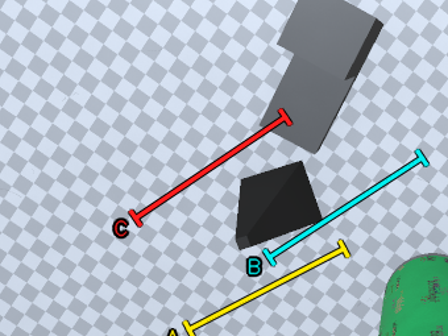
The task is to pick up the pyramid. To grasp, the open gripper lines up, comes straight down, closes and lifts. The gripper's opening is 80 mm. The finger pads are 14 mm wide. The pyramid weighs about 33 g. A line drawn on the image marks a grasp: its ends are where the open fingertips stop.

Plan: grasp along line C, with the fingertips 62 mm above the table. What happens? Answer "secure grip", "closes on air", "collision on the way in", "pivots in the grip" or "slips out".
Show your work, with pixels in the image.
Open fingertips: (135, 218) and (285, 117)
Way in: clear.
Between the pads: nothing. They close 18 mm to the side of it.
Answer: closes on air
